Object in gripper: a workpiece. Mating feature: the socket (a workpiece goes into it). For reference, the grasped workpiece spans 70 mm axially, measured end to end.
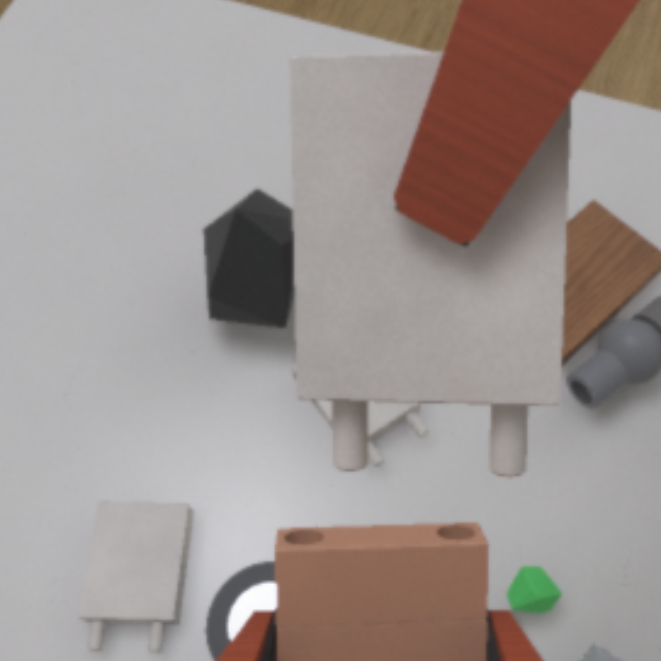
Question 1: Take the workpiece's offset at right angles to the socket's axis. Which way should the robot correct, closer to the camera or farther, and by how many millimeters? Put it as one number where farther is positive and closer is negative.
+2.3 mm
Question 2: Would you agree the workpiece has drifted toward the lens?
Yes
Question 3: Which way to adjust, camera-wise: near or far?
Far.
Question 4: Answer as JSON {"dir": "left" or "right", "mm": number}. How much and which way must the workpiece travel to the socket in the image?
{"dir": "left", "mm": 8.6}
